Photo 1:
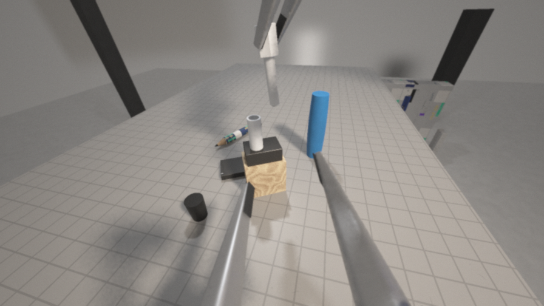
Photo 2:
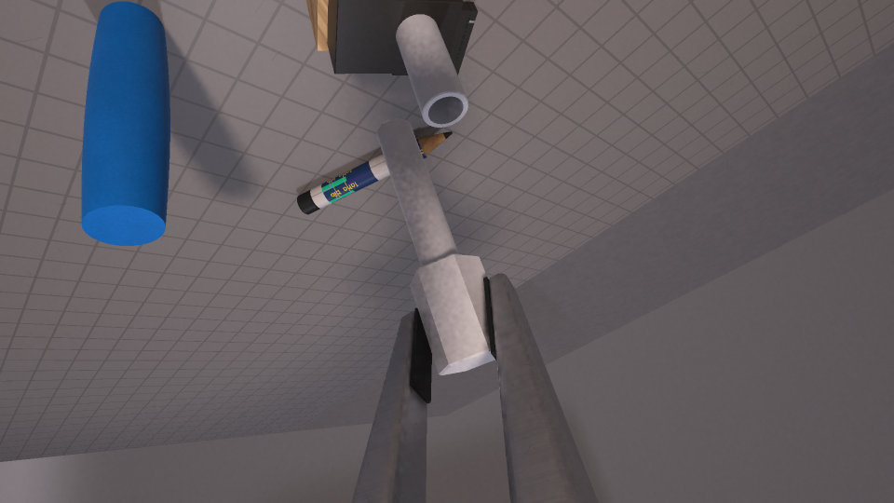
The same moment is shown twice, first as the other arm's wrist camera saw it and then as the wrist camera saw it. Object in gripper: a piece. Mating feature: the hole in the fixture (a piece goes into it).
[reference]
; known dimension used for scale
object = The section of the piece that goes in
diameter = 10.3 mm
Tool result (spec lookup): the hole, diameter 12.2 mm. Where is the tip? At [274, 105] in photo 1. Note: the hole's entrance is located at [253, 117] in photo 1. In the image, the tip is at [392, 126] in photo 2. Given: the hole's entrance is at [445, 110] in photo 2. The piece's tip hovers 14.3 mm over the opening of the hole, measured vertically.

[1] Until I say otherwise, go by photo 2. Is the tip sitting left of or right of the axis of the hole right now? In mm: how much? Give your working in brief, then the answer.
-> Tip at [392, 126], hole at [445, 110]
Gap along the axis ≈ 14.3 mm
Pushed straight in, it lands at [382, 91]
Its miss has a component of 54.3 px left
Scale that way ≈ 3.14 px/mm
Offset = 54.3 / 3.14 = 17.3 mm
Final answer: left, 17.3 mm
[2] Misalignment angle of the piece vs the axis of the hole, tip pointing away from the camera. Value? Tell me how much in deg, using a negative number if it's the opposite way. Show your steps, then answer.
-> If it were straight, the piece would be seen about 47° from end-on
It's seen about 53° from end-on
Its back end leans 53 - 47 = 6° away from the camera, so its tip points towards the camera
Final answer: -6
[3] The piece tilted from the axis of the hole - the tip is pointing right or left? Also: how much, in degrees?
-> left, 2 degrees
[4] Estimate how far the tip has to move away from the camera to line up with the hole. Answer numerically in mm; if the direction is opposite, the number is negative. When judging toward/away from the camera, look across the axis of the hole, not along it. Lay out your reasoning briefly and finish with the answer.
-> Photo 2: tip at [392, 126], hole at [445, 110]
Photo 1: tip at [274, 105], hole at [253, 117]
Let g be the gap along the axis, d the offset away from photo 2's camera, and s the offset to the right in photo 2
s ≈ -17.3 mm
In photo 2 it looks -1.7 mm out along the axis: 0.74 g + 0.68 d + 0.05 s = -1.7
In photo 1 it looks 23.6 mm across the axis (right is positive): -0.52 d - 0.85 s = 23.6
Solving: g = 14.6 mm, d = -17.1 mm
Final answer: 17.1
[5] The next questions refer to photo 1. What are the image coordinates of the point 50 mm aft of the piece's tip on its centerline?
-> [268, 52]
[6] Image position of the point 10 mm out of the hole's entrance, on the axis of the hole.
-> [252, 109]
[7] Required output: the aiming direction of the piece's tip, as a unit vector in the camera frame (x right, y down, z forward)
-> [0.12, 0.84, 0.53]
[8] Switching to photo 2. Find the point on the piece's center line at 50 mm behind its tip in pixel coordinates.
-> [447, 279]
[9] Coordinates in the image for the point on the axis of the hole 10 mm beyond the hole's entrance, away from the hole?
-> [454, 132]
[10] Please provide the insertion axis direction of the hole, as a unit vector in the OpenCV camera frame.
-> [-0.27, -0.85, 0.46]
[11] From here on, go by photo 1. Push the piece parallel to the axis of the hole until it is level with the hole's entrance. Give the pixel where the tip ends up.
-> [275, 117]
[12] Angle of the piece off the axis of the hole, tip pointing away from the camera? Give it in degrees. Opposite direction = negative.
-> -4
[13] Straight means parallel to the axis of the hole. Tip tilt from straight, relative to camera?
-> 4° toward the camera.
